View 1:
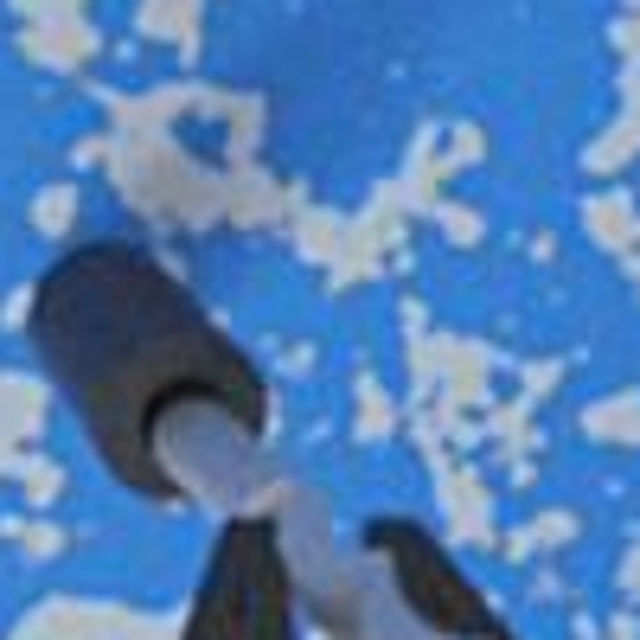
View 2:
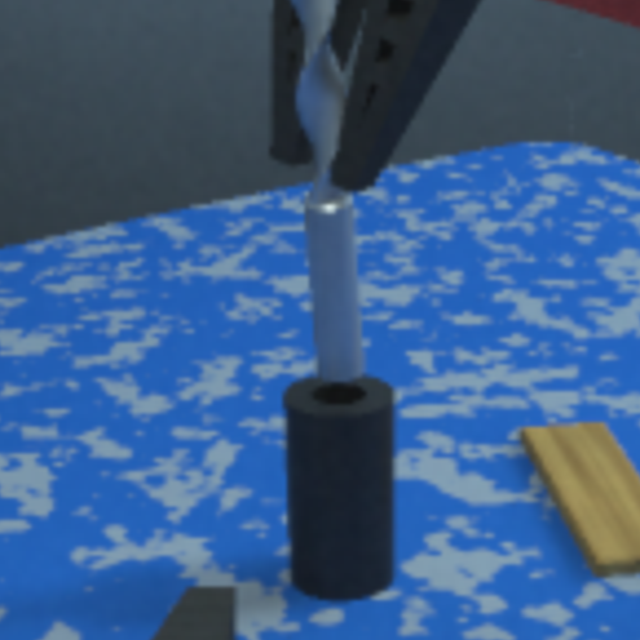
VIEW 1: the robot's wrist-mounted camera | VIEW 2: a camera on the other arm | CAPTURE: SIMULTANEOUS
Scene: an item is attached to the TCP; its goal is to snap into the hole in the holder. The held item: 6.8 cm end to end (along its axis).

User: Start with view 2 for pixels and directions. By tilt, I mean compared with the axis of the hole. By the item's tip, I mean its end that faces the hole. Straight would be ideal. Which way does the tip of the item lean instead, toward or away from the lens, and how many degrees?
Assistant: Away from the lens, 7°

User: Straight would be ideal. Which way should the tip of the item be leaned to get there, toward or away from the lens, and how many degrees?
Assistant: Toward the lens, 7°

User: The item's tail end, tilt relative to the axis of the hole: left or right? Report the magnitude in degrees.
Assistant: left, 3°

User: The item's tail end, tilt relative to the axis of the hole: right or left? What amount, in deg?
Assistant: left, 3°

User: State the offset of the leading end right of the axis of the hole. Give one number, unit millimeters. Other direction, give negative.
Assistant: 0.4
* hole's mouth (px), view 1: (183, 418)
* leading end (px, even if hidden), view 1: (191, 435)
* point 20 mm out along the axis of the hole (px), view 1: (246, 499)
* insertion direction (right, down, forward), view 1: [-0.25, -0.35, 0.90]
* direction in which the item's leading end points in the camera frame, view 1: [-0.22, -0.24, 0.95]
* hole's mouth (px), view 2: (338, 393)
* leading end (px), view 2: (340, 374)
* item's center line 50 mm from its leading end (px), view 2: (319, 73)
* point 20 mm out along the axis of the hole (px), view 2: (336, 273)
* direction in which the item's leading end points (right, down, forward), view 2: [0.06, 0.83, 0.55]
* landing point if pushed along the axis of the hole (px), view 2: (341, 392)
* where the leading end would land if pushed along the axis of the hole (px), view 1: (182, 424)
